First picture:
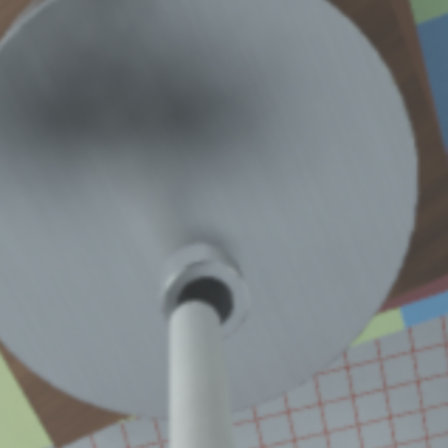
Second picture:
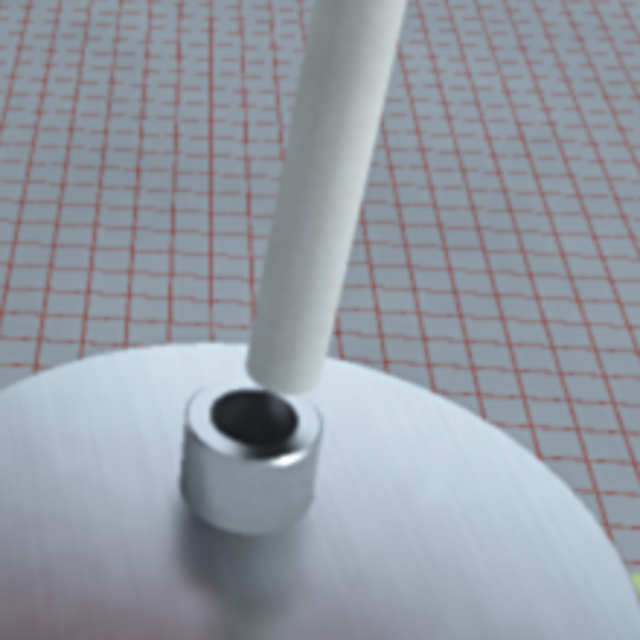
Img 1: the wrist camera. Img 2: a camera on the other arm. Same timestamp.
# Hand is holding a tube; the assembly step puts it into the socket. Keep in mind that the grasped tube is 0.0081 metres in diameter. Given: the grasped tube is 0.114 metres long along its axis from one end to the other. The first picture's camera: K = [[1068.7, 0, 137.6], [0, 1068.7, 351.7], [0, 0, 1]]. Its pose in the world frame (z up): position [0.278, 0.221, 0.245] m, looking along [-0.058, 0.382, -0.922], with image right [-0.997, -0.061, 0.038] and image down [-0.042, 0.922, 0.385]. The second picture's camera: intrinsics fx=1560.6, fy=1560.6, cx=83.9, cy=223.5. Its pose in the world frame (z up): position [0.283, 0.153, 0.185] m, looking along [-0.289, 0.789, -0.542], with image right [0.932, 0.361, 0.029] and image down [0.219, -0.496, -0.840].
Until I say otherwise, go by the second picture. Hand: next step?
Tilt the tube's back end 3.6° left, pivoting on its leading end. Shift the tube 2.4 mm left and 1.3 mm to the near side. Then push it straight in.
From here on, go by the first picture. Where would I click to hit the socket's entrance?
(205, 303)
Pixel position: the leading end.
(195, 325)
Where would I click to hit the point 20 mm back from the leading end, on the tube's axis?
(198, 374)
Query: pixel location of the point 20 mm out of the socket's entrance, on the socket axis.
(218, 349)
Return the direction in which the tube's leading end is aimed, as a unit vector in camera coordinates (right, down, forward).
[0.03, -0.38, 0.92]
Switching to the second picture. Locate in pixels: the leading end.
(282, 370)
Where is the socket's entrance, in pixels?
(254, 416)
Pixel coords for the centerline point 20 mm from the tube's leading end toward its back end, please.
(315, 213)
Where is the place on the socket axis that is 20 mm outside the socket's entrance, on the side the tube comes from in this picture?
(271, 262)
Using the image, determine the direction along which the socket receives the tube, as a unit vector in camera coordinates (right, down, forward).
[-0.03, 0.84, 0.54]
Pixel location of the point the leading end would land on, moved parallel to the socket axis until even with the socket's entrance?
(277, 412)
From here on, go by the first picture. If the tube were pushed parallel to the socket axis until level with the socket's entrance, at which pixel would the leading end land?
(192, 313)
